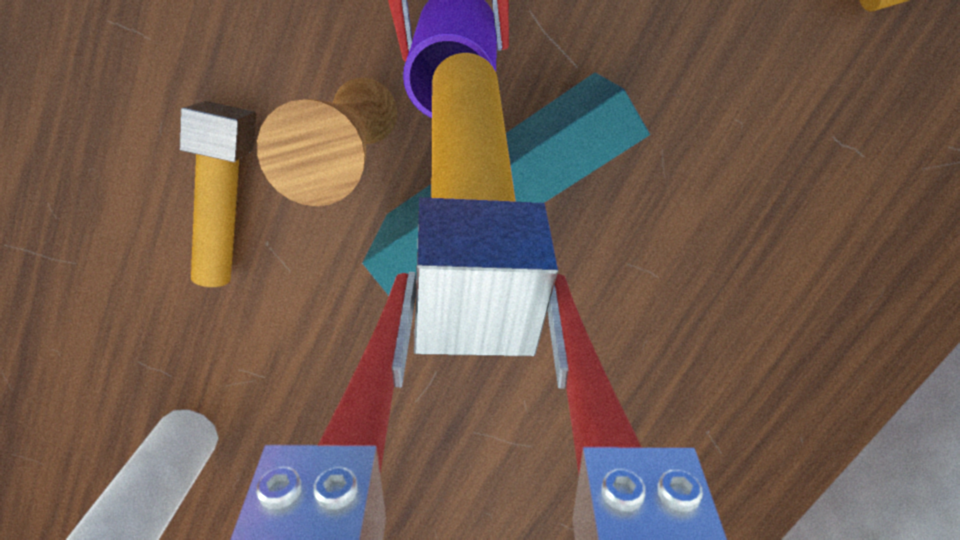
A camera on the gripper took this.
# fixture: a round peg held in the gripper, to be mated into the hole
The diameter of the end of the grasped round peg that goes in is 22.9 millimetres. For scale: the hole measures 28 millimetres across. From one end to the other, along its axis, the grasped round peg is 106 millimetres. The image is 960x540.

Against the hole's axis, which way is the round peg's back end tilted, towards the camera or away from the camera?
Away
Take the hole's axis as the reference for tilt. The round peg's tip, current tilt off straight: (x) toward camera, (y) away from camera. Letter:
x
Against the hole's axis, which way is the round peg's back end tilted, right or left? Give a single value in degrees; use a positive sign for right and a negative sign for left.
6
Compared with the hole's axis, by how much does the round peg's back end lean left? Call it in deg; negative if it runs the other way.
-6
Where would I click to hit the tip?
(465, 84)
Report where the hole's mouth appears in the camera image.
(449, 80)
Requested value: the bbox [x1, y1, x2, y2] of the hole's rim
[409, 40, 489, 117]
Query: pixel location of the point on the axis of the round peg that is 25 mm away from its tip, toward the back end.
(467, 123)
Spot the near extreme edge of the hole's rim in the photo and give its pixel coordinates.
(454, 41)
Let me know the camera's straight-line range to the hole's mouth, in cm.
22.4 cm
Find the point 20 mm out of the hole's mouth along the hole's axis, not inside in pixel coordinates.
(444, 106)
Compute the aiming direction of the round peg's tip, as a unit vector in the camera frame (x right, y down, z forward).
[-0.05, -0.71, 0.70]
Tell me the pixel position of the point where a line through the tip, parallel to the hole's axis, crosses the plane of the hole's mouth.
(465, 81)
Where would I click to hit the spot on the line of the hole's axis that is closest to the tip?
(448, 83)
